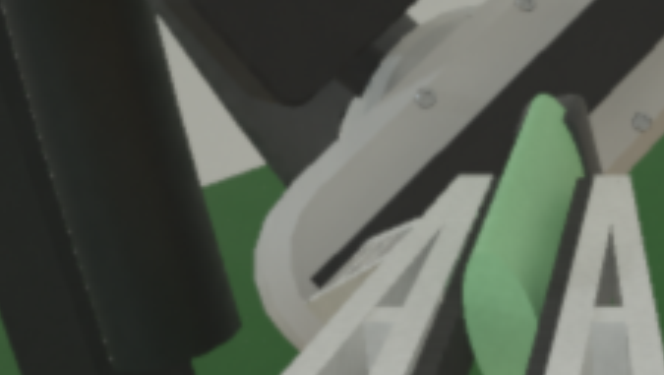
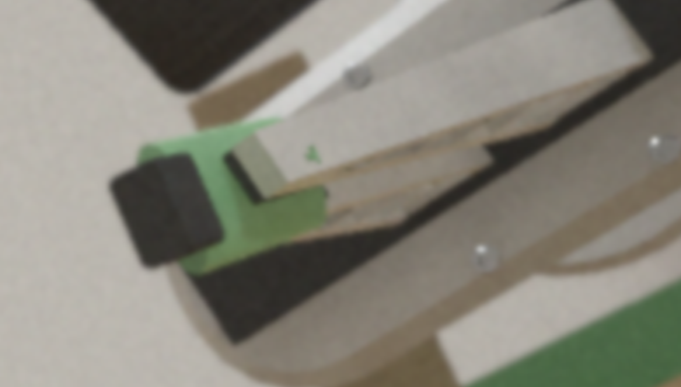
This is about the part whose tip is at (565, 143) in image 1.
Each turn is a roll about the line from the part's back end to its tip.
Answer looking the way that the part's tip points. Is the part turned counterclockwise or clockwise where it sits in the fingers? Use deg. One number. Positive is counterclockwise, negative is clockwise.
11
